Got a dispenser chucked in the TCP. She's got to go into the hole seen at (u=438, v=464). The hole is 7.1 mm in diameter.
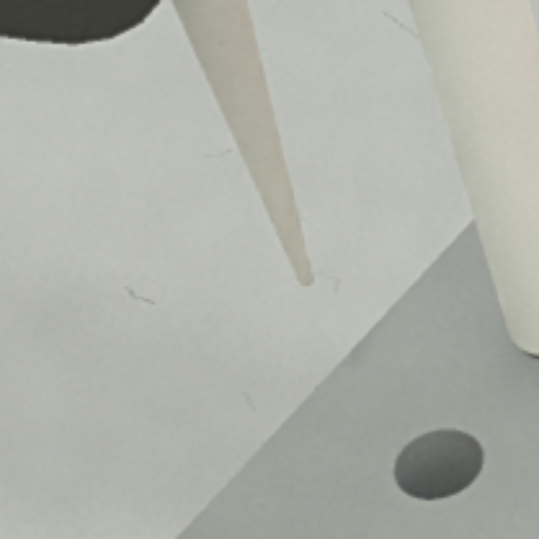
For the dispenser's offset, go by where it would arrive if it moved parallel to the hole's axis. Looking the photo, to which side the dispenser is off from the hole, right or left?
Left

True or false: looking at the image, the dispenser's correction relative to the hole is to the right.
True

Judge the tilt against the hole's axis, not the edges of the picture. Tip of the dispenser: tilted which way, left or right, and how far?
2° to the left

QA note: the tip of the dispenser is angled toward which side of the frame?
Left

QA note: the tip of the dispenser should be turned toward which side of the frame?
Right

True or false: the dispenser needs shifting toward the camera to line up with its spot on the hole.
True

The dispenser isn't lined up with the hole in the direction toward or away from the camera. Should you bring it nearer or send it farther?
Nearer

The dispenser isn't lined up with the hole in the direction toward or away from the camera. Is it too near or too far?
Too far

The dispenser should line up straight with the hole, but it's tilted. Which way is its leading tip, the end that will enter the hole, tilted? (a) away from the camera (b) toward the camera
a
